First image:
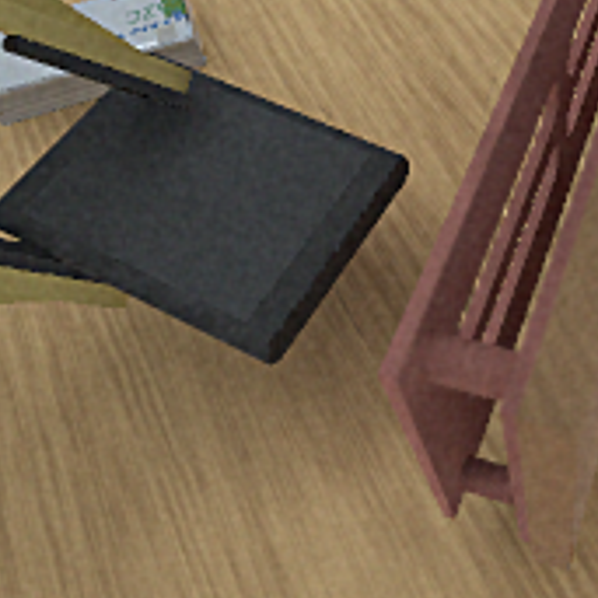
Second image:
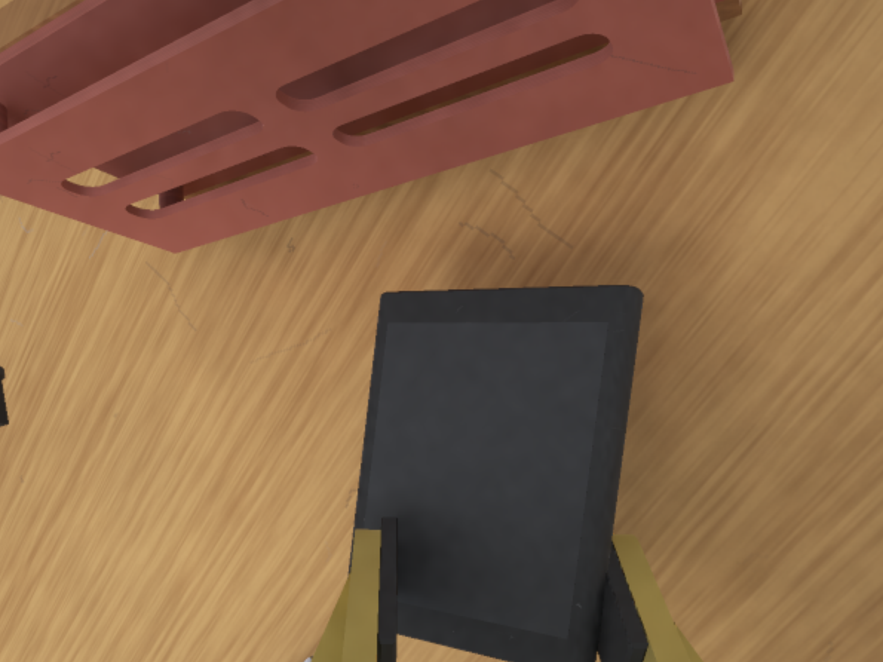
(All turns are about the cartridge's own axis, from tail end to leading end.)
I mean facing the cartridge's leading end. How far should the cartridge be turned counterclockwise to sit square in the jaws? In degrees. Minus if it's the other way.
31
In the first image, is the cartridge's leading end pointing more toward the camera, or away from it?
Toward
